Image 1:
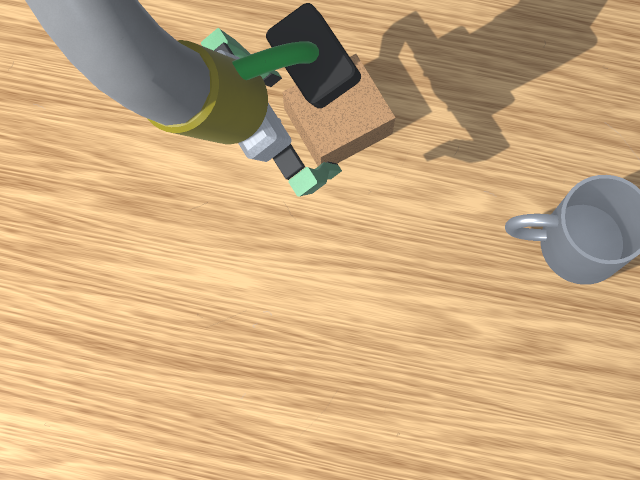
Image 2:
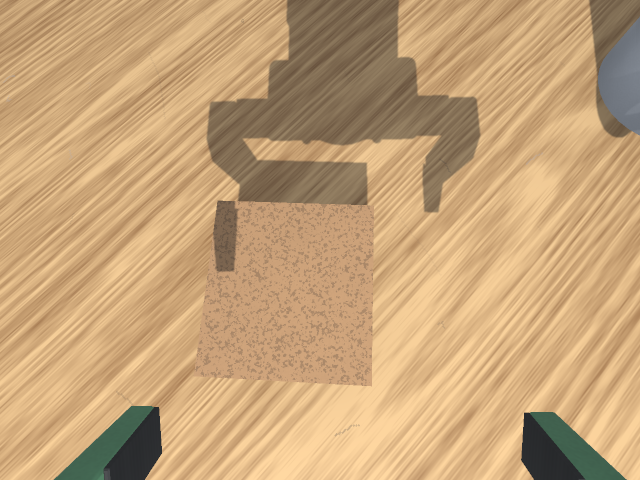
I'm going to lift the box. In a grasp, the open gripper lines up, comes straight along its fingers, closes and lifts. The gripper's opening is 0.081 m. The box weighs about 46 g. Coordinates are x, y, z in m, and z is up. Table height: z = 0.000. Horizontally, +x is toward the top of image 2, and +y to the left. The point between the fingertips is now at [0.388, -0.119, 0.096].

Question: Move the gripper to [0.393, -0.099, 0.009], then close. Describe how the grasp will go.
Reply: A finger catches its edge, and pushes it aside.

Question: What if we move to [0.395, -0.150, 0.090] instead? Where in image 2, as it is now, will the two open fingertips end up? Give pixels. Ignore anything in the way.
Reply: [298, 395] and [639, 400]

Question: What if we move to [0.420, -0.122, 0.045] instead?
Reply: [234, 316] and [454, 317]

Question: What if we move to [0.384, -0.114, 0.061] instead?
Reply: [191, 426] and [455, 430]

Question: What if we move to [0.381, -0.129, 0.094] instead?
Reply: [202, 463] and [567, 471]
